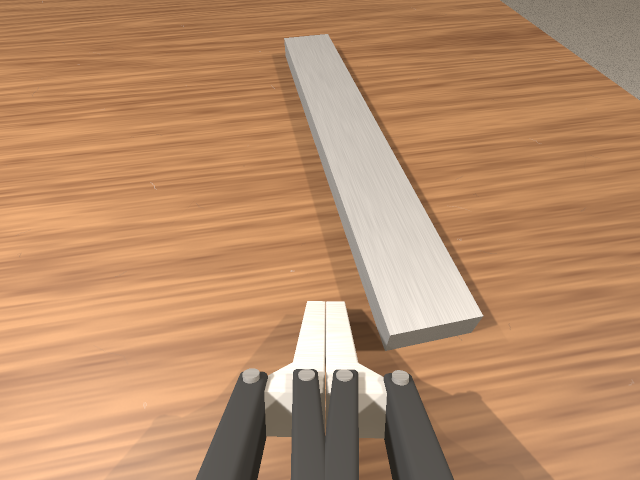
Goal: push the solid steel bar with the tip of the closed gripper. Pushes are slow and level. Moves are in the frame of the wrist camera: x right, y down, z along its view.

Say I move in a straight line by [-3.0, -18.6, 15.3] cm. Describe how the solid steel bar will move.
It slides along with almost no turn.
